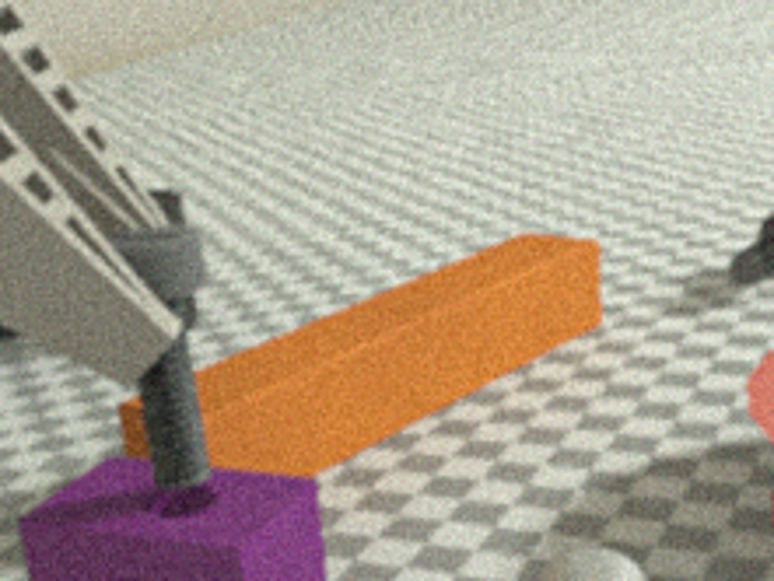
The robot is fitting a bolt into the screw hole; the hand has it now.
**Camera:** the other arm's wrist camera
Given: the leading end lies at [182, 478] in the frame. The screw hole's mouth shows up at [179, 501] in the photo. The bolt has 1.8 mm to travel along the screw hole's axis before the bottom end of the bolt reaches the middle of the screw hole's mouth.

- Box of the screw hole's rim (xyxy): [145, 487, 212, 516]
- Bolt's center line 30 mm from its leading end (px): [143, 257]
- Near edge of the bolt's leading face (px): [184, 488]
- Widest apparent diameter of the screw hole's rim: 68 px
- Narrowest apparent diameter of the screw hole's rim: 27 px
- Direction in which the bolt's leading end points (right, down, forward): [0.15, 0.94, 0.29]
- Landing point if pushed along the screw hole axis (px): [184, 491]
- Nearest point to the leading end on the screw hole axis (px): [177, 488]
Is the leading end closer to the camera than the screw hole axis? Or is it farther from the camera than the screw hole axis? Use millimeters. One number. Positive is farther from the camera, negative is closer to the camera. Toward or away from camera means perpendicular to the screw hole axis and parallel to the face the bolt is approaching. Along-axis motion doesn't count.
+3
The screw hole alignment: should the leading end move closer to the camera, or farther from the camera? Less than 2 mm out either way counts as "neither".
Closer
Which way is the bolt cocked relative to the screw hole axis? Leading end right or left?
Right
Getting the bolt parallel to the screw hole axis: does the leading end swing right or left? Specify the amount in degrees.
Left, 1.9 degrees
